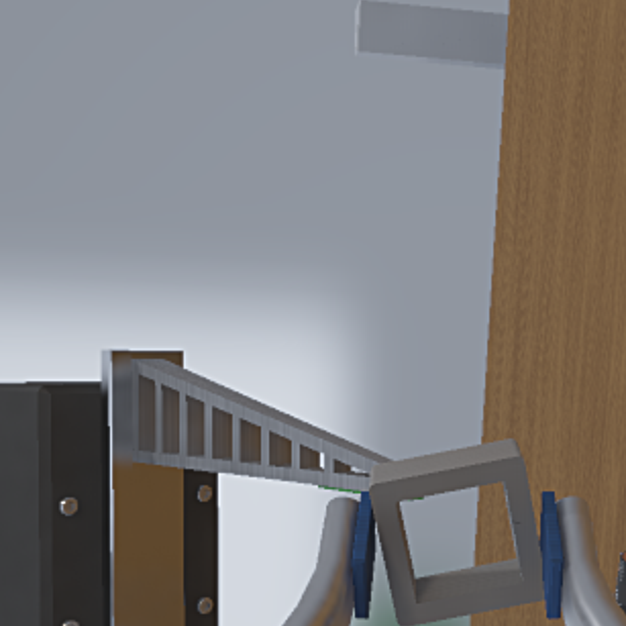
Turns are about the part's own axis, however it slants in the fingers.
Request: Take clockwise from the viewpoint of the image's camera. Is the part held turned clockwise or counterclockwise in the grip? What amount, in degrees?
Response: 10.5° counterclockwise
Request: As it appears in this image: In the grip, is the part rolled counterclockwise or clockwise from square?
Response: Counterclockwise
